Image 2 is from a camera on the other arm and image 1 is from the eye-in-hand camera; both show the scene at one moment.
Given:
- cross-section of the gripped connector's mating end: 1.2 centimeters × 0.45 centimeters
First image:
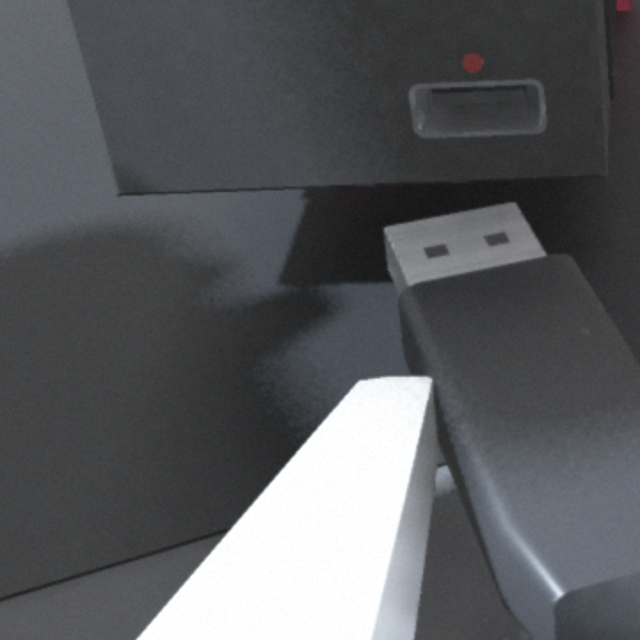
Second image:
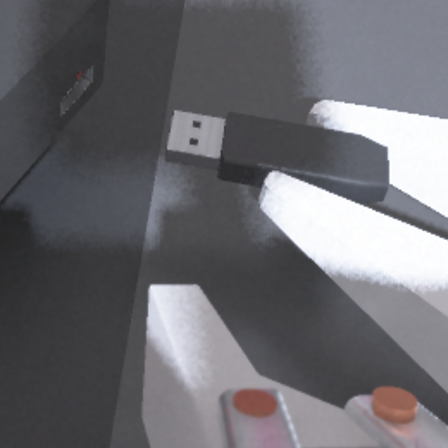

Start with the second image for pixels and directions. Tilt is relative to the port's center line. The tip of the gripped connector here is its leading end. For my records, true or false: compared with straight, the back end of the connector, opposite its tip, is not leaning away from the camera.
False

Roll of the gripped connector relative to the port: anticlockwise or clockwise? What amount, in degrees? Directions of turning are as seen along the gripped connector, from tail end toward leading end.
clockwise, 2.6°

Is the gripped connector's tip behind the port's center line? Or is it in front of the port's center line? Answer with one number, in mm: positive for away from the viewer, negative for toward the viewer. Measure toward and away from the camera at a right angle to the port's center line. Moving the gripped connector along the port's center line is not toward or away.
-0.6

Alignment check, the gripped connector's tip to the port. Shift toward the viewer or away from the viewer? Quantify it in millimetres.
away, 0.6 mm
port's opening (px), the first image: [478, 108]
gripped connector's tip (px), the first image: [451, 234]
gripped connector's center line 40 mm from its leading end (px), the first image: [602, 530]
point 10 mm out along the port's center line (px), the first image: [468, 158]
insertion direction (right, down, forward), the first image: [0.00, -0.52, 0.85]
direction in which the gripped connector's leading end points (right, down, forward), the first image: [-0.36, -0.46, 0.81]
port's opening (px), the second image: [77, 90]
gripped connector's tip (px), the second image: [168, 135]
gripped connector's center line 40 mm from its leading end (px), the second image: [350, 167]
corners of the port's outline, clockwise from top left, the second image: [92, 66], [91, 81], [61, 114], [62, 99]
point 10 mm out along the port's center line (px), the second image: [113, 109]
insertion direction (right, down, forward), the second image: [-0.84, -0.42, 0.36]
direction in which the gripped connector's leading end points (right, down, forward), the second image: [-0.98, -0.17, 0.14]
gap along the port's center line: 24.4 mm
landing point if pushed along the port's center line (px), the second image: [77, 88]
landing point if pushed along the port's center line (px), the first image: [477, 102]
